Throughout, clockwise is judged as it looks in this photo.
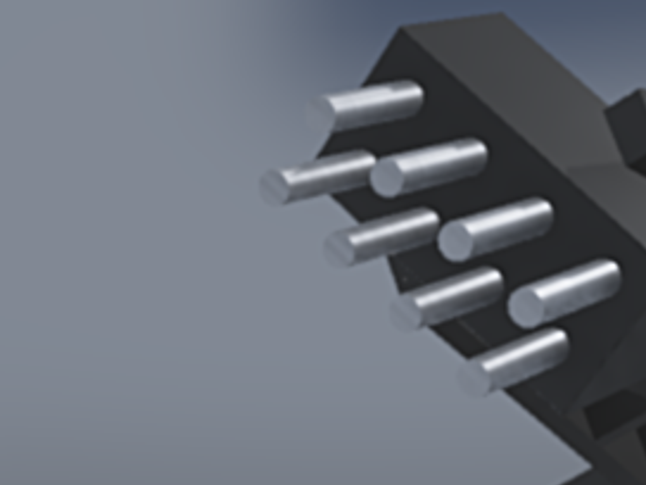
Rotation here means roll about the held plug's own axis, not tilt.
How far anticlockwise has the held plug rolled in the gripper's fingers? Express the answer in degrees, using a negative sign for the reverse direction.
20
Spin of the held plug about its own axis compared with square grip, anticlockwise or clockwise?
Anticlockwise
